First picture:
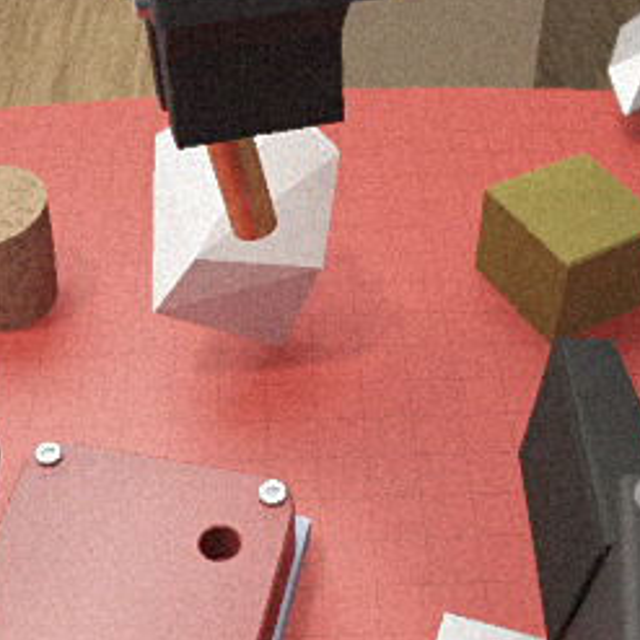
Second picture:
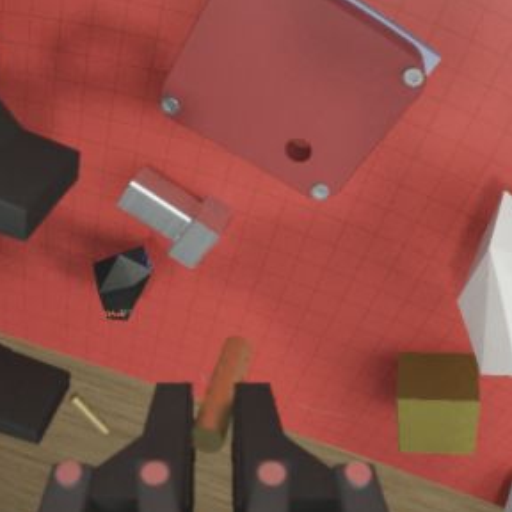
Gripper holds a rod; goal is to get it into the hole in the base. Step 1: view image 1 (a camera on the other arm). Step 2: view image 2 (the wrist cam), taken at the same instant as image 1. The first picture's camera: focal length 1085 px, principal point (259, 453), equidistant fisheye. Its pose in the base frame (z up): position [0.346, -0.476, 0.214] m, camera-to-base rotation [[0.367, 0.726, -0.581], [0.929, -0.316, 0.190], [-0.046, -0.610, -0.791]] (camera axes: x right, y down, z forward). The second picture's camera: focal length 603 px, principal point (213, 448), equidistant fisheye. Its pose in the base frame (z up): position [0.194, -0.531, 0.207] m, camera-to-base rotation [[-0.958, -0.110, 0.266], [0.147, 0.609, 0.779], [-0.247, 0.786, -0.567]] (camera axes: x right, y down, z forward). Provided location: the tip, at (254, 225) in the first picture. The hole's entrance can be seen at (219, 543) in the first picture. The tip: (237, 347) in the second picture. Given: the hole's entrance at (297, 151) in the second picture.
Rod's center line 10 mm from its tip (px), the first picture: (239, 174)
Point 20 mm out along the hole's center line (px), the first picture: (212, 487)
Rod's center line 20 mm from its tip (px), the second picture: (219, 401)
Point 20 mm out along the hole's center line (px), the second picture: (288, 178)
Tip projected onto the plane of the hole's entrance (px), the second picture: (292, 180)
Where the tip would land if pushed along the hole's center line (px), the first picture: (274, 534)

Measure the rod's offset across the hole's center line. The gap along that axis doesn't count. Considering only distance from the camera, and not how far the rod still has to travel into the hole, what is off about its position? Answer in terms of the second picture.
It is too far from the camera

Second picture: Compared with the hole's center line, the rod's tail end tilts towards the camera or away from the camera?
Towards

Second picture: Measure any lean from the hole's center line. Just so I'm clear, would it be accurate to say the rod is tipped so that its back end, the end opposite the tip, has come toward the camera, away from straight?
Yes

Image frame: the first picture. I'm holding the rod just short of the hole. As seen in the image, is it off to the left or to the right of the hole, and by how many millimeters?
To the right, 11.5 mm

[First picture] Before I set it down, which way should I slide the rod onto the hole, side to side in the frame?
Left
